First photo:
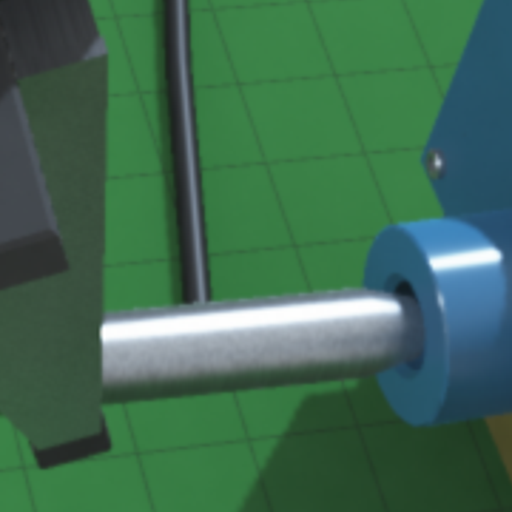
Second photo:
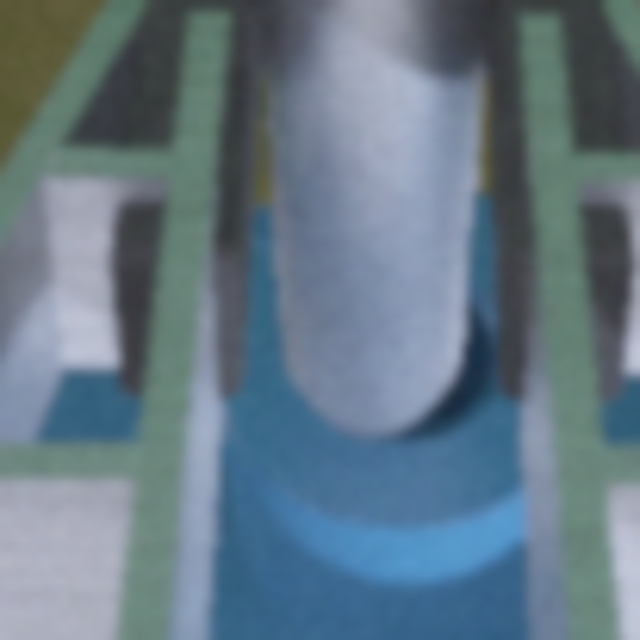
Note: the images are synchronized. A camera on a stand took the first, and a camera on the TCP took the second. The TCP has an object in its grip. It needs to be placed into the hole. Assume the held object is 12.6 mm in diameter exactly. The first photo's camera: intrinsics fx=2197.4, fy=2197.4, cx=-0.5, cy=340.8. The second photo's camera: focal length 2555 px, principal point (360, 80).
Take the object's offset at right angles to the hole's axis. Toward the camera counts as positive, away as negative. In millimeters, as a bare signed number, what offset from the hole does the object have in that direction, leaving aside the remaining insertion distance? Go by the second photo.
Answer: 3.1

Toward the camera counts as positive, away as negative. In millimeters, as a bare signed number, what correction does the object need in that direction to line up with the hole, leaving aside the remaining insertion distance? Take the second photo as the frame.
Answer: -3.1

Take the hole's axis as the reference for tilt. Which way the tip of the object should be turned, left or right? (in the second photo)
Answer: It should be turned to the right.

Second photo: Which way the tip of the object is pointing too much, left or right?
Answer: It points too much to the left.

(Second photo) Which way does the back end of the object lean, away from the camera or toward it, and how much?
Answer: Toward the camera, 2 degrees.

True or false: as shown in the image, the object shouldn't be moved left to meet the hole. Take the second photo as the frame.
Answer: True
